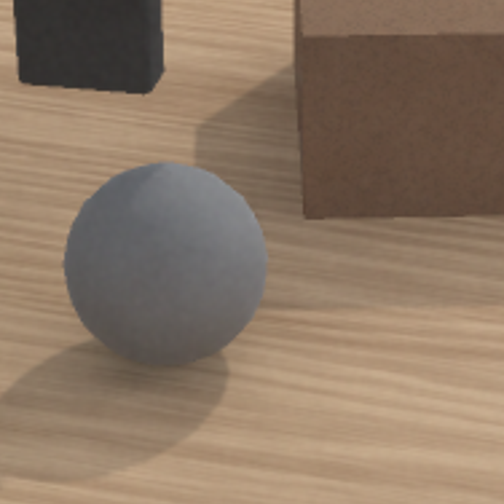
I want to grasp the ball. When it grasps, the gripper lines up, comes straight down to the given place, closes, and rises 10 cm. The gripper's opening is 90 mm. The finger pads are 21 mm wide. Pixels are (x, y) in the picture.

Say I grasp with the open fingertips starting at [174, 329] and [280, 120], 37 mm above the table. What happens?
It slips out of the fingers as they lift.
